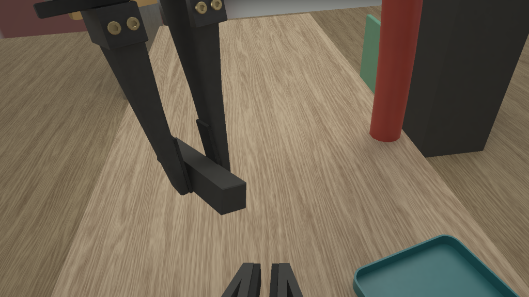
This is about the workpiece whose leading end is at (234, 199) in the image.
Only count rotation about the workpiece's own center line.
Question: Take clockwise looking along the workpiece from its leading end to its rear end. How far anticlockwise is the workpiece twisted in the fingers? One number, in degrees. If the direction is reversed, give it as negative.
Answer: -15
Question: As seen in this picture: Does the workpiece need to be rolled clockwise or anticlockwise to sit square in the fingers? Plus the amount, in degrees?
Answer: anticlockwise, 15°
